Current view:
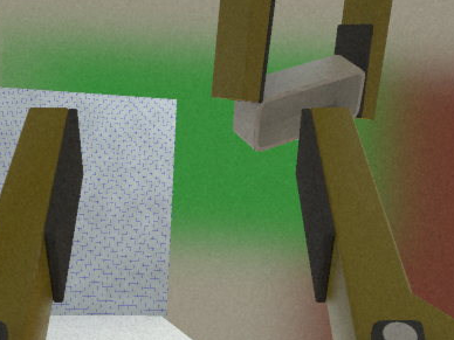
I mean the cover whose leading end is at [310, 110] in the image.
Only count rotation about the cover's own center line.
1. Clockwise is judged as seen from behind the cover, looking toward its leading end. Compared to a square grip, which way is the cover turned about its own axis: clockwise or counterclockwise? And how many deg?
Clockwise, 23.3°

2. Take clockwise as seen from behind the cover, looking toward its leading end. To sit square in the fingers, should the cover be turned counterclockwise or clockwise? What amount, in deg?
Counterclockwise, 23.3°
